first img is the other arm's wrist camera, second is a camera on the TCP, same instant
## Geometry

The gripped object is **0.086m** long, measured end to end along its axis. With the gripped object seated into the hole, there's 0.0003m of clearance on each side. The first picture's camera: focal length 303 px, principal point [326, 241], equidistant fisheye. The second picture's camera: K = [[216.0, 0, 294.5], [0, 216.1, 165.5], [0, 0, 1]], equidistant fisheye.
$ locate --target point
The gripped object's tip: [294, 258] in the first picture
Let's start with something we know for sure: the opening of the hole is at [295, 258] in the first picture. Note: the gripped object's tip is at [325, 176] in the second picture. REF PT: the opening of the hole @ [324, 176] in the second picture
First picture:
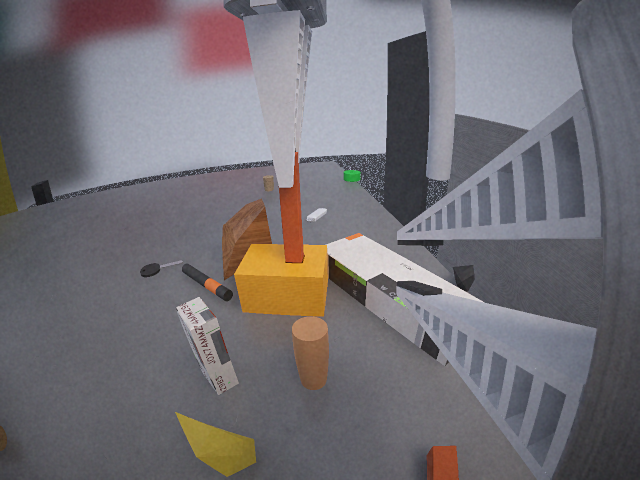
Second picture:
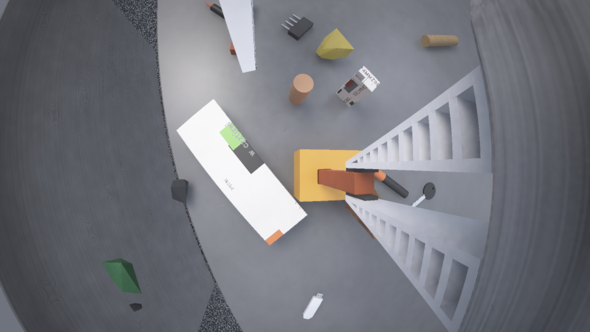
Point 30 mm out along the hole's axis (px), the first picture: [292, 225]
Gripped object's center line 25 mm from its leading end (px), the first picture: [292, 230]
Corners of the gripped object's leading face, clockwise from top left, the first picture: [288, 253], [304, 254], [301, 262], [285, 262]
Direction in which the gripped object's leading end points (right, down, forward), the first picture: [0.02, 0.88, 0.47]
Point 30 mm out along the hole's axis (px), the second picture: [334, 178]
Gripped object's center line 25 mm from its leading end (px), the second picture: [333, 178]
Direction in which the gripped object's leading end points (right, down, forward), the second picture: [-0.15, 0.00, 0.99]
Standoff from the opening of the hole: 0.0 cm
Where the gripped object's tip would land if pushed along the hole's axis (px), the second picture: [325, 176]
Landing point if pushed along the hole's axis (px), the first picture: [294, 258]
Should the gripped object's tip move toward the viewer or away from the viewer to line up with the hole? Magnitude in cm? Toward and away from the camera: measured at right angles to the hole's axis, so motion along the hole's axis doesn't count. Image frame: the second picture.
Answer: 0.0 cm
